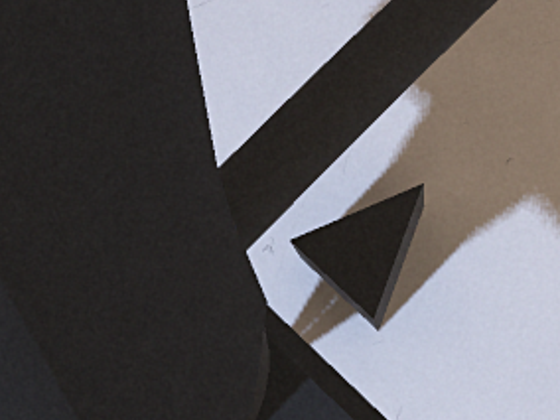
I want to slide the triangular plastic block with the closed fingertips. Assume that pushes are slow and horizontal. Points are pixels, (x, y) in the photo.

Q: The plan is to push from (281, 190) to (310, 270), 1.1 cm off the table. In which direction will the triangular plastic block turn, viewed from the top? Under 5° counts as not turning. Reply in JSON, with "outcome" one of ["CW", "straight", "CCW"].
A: {"outcome": "CCW"}
